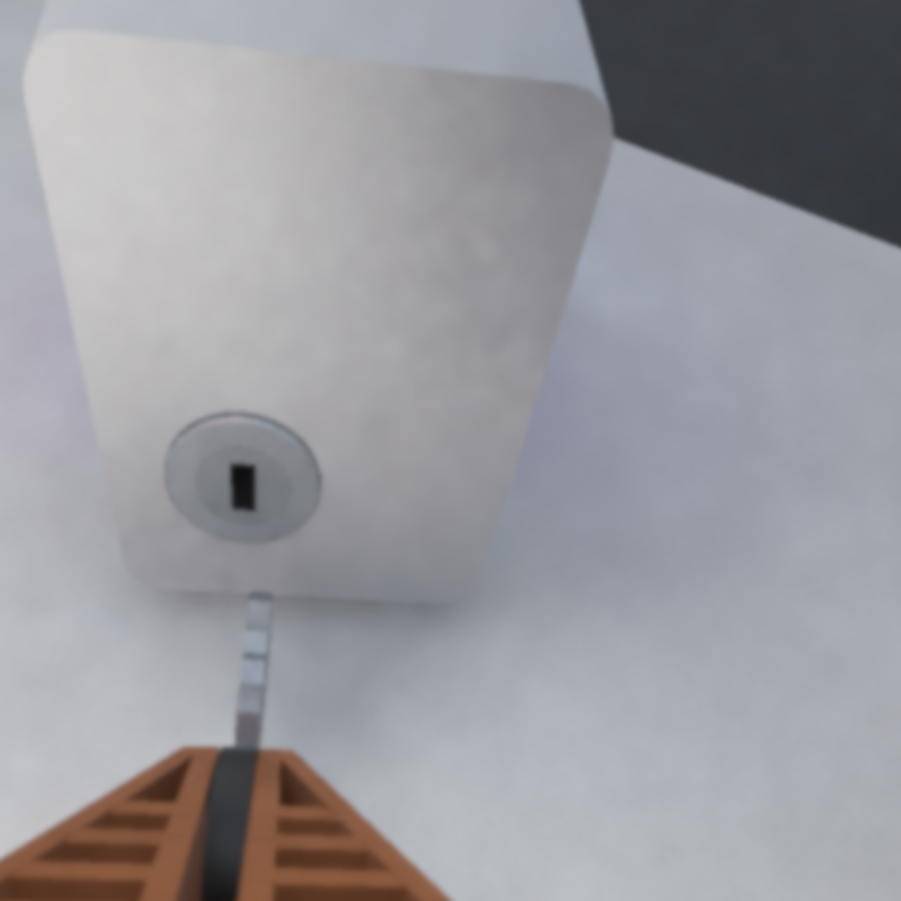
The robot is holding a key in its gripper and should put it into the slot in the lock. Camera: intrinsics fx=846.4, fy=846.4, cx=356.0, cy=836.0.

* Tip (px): (262, 597)
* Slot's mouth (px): (243, 487)
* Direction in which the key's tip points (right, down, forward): [0.02, -0.88, 0.48]
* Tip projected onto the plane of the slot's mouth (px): (266, 502)
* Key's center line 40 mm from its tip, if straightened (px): (247, 879)
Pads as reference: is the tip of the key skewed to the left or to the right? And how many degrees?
Right, 2°
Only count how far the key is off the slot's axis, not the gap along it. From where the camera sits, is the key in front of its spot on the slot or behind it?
behind
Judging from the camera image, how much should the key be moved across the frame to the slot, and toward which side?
3.3 mm toward the left
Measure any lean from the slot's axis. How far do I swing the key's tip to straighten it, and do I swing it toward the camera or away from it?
2°, toward the camera
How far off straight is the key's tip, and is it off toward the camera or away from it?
2°, away from the camera
